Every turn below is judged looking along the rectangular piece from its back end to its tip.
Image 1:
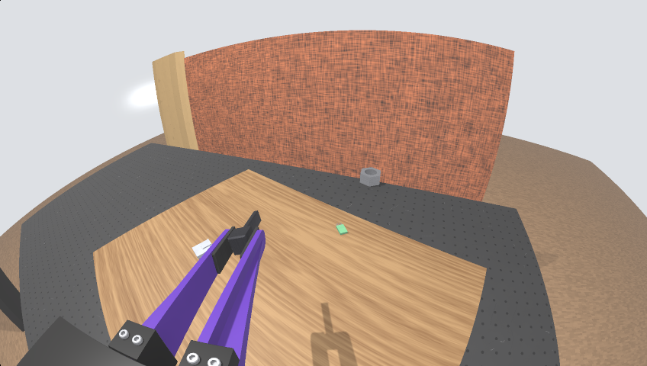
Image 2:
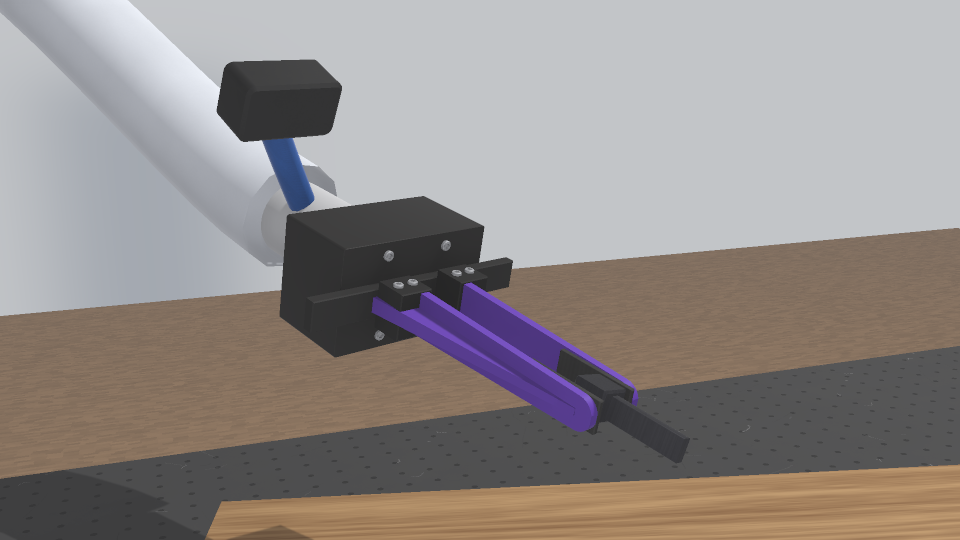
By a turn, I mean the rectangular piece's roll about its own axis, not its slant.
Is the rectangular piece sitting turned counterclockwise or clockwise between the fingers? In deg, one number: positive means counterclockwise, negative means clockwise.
+12
